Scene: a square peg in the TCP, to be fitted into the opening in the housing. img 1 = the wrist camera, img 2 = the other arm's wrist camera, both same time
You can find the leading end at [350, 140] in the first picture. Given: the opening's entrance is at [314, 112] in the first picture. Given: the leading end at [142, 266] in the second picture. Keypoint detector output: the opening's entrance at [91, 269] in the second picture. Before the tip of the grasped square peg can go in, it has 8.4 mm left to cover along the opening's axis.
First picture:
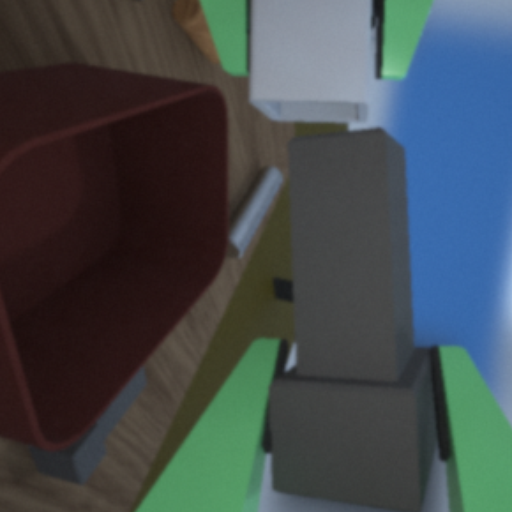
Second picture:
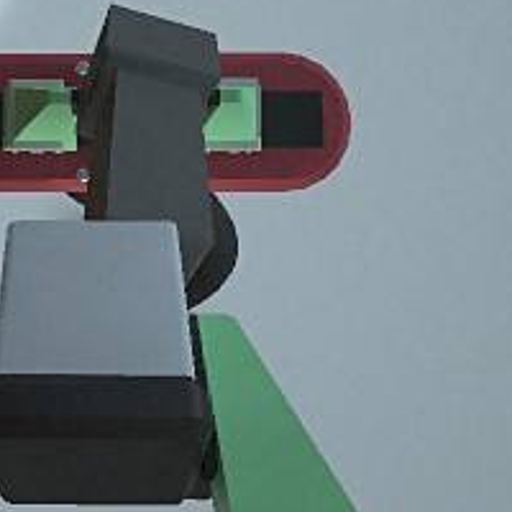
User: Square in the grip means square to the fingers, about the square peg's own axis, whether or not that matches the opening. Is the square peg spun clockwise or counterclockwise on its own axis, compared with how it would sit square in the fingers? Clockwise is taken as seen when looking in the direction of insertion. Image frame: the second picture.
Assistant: counterclockwise
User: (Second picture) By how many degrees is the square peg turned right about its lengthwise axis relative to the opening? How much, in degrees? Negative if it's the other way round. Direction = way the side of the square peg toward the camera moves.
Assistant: 15.8
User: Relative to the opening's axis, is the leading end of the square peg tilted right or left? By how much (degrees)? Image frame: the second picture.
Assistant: left, 4.2°
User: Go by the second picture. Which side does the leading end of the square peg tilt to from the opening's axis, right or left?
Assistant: left
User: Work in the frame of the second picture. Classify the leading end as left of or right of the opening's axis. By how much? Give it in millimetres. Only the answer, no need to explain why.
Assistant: right, 9.5 mm
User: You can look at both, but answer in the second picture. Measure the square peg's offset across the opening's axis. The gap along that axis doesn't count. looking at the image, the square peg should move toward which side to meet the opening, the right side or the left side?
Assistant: the left side
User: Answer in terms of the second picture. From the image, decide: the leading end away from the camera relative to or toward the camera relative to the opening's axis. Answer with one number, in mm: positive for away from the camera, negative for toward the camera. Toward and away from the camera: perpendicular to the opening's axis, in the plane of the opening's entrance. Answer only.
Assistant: 12.2
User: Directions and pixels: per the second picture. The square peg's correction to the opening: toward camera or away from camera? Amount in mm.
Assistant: Toward camera, 12.2 mm.
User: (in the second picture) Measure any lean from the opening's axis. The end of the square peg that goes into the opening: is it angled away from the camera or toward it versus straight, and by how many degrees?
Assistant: Toward the camera, 4.4°
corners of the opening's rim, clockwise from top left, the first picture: [262, 102], [355, 104], [357, 121], [280, 118]
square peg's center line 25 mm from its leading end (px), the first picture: [354, 247]
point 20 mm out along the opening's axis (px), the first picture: [312, 189]
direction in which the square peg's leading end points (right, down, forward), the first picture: [-0.04, -1.00, 0.04]
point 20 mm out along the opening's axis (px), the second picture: [91, 183]
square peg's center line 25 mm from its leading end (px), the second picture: [143, 178]
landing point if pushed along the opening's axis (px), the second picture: [144, 304]
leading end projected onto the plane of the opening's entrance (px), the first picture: [351, 104]
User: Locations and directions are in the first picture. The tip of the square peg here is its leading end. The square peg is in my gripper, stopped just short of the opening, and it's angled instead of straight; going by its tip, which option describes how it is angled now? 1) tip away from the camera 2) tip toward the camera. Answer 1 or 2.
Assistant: 1
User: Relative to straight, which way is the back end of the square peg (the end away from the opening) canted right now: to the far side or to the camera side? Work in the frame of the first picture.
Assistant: Camera side
